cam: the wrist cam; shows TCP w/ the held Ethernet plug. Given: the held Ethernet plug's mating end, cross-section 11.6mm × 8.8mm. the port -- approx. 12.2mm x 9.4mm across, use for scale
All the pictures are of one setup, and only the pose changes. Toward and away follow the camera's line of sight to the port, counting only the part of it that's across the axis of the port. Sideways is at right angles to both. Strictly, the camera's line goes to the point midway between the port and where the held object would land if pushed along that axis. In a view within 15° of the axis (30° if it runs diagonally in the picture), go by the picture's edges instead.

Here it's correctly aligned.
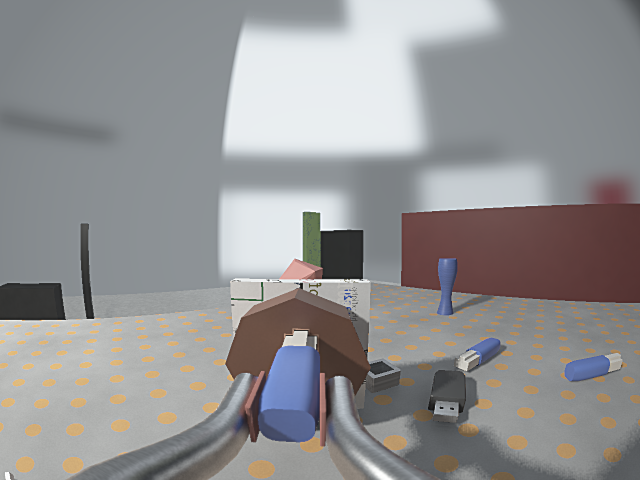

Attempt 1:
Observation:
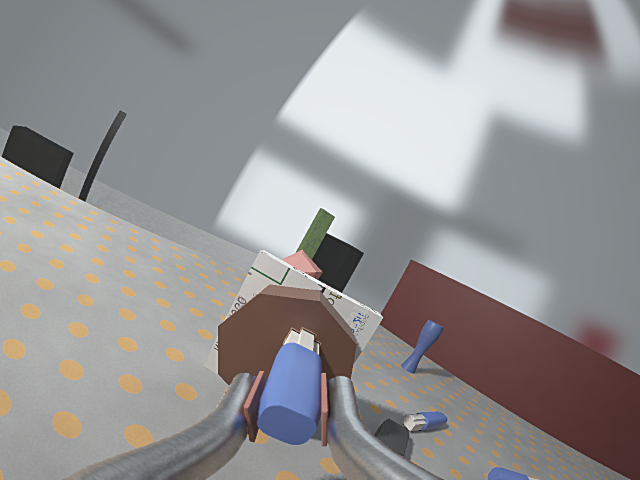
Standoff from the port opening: 0 mm

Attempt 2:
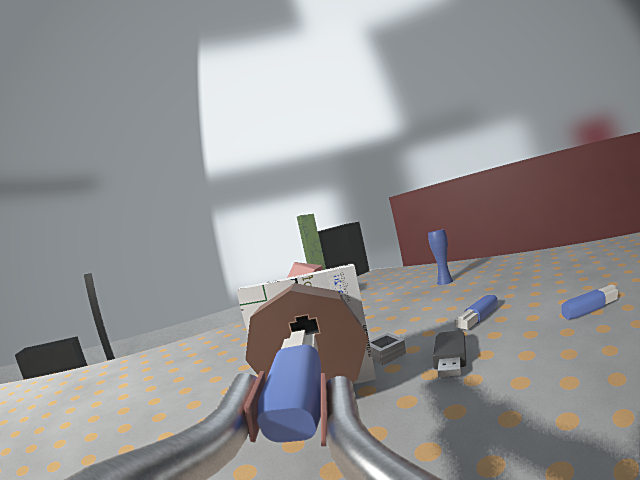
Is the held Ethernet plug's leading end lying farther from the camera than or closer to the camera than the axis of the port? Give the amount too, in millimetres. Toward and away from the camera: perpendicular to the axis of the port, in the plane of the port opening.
0 mm
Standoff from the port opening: 19 mm

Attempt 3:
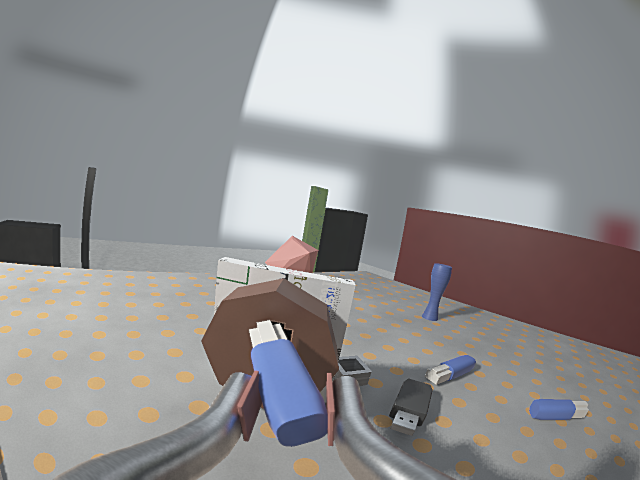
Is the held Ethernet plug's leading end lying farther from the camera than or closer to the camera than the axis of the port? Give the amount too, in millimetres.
Closer, 1 mm
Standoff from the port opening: 5 mm

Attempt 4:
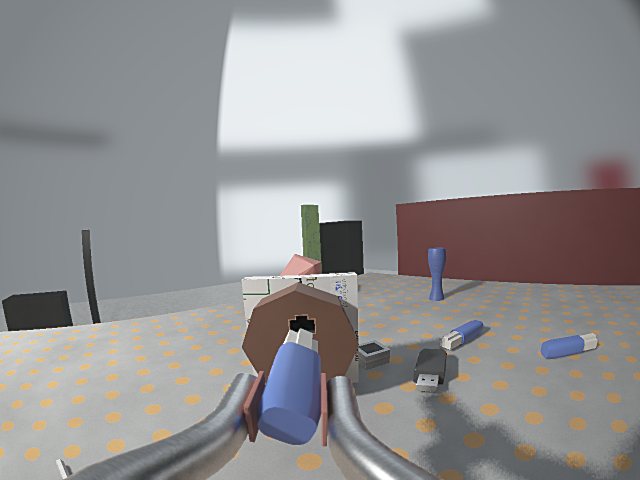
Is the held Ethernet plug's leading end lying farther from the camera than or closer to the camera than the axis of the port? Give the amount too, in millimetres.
Closer, 4 mm
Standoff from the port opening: 27 mm

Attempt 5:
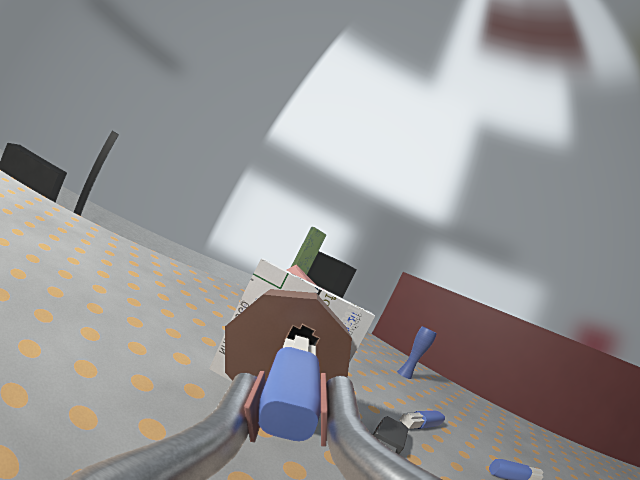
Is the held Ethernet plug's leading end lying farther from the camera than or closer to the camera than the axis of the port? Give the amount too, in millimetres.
Farther, 1 mm
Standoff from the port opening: 10 mm

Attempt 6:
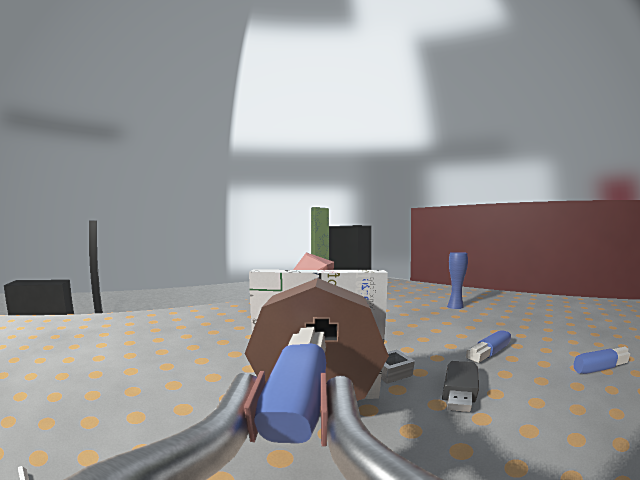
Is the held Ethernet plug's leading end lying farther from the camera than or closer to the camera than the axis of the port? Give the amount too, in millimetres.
Farther, 3 mm
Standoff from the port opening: 3 mm

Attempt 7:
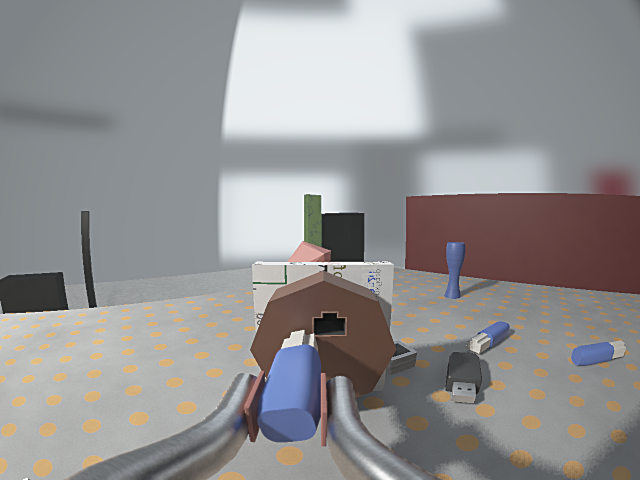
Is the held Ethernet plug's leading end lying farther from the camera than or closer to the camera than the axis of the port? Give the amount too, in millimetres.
Farther, 7 mm
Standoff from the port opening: 2 mm
